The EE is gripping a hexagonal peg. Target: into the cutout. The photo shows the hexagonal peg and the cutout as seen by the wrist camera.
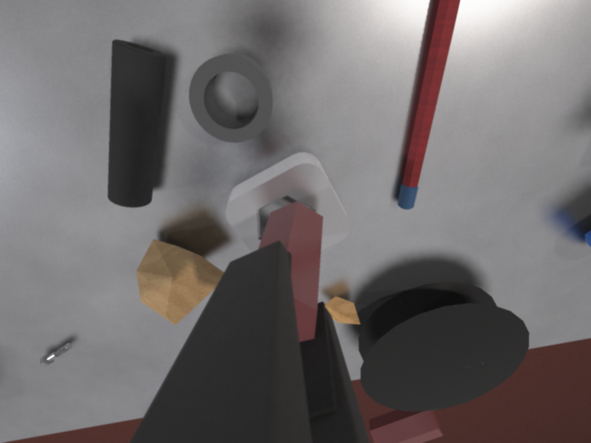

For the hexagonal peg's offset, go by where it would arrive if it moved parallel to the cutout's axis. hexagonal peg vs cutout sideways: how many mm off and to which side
4.2 mm, right
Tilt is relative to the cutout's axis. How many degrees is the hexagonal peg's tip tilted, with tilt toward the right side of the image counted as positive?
10°
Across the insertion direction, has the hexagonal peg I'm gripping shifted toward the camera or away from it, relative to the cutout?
It has shifted toward the camera.
